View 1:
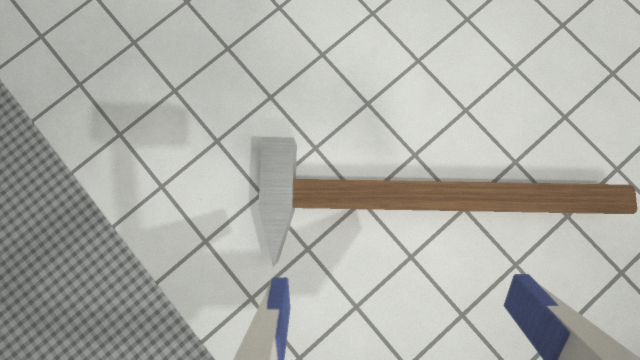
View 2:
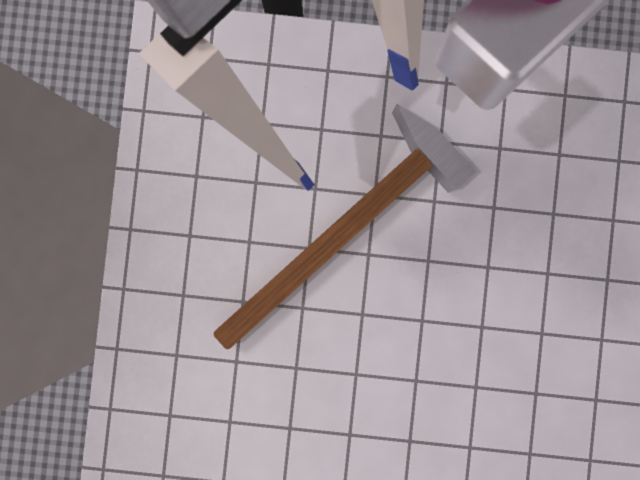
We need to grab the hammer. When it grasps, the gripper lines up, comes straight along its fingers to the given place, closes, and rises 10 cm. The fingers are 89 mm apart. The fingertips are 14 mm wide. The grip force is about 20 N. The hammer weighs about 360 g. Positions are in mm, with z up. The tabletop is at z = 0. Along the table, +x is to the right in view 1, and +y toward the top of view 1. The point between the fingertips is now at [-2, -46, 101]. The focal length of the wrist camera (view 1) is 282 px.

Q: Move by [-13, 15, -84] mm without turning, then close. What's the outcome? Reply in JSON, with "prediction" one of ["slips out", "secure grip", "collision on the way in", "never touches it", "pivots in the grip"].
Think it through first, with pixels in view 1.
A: Open fingertips: [284, 237] and [409, 235]
Their height above the table: 17 mm
Way in: a finger hits the hammer at [276, 257].
Answer: {"prediction": "collision on the way in"}
